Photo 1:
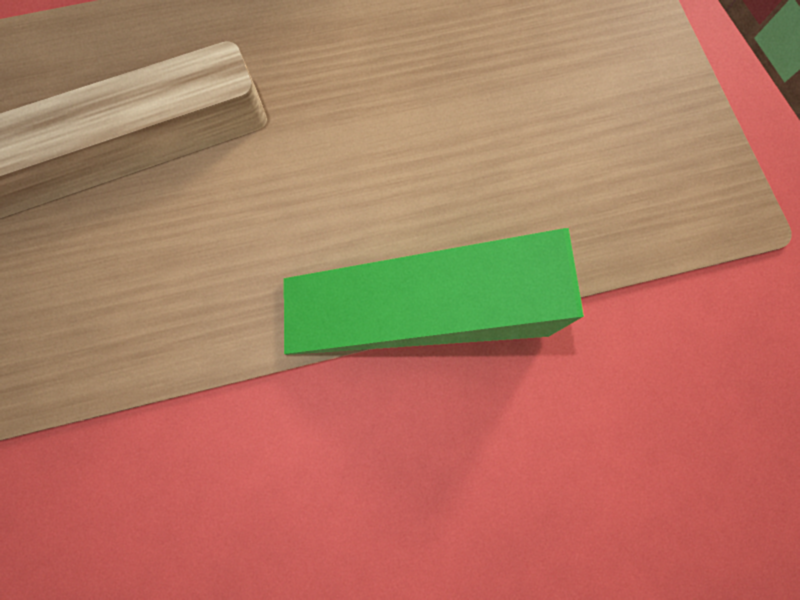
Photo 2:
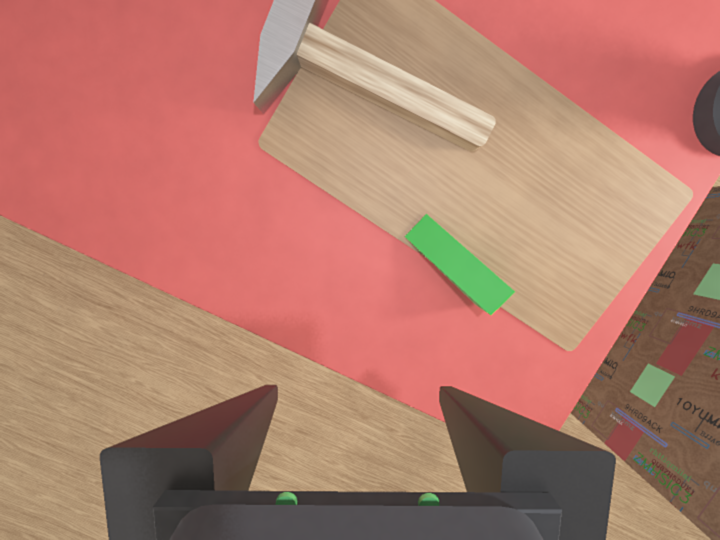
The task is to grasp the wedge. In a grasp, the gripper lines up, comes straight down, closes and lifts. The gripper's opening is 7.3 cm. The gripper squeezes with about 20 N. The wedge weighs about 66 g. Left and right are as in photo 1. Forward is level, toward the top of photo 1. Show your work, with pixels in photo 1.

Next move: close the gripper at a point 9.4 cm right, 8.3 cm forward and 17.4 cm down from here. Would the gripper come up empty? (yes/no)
Open fingertips: [507, 402] and [637, 253]
Their height above the table: 3.1 cm
Way in: clear.
The fingers overlap it by 0.7 cm from their tips.
They meet a corner or a slope.
That's too steep for friction to hold.
Answer: yes
